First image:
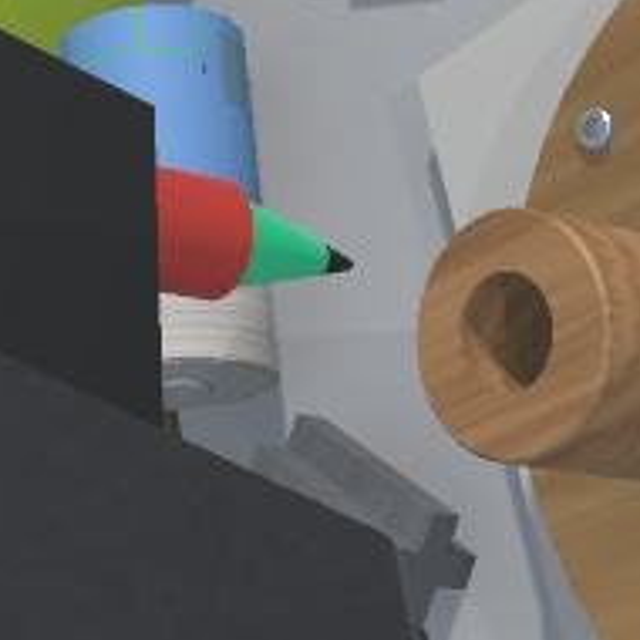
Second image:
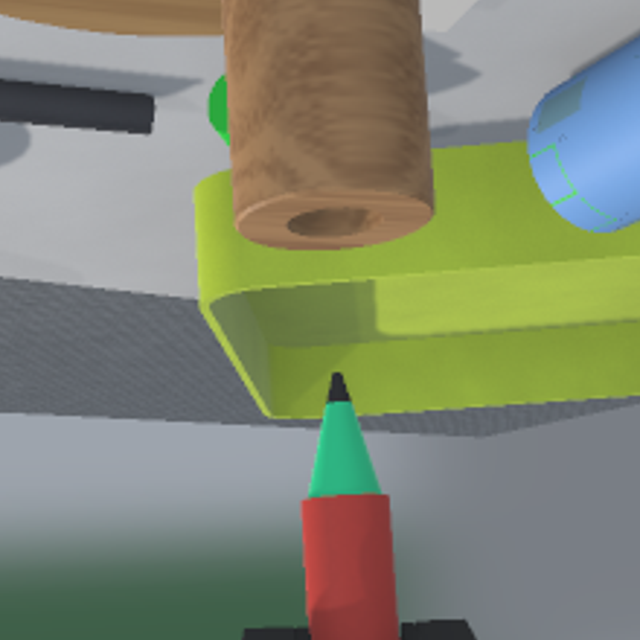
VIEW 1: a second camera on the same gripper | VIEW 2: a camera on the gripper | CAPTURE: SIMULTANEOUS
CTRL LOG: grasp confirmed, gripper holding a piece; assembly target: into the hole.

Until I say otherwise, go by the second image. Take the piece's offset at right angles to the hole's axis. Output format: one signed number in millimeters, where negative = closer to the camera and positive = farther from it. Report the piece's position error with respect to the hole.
4.5
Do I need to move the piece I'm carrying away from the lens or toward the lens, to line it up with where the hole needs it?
I need to move it toward the lens.
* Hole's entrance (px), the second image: (334, 222)
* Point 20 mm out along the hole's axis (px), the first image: (333, 302)
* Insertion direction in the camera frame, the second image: [-0.06, -0.99, 0.12]
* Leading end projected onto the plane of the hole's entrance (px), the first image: (484, 290)
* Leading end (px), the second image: (336, 372)
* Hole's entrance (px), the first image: (504, 332)
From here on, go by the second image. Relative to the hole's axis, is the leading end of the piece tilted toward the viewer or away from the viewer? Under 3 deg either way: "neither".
neither
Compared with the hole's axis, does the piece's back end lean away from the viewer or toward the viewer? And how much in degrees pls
0 deg
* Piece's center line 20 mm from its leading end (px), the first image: (162, 229)
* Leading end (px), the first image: (349, 264)
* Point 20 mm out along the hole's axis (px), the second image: (346, 397)
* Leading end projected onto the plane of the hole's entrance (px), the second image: (328, 234)
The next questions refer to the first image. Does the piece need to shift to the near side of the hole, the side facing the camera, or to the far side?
near
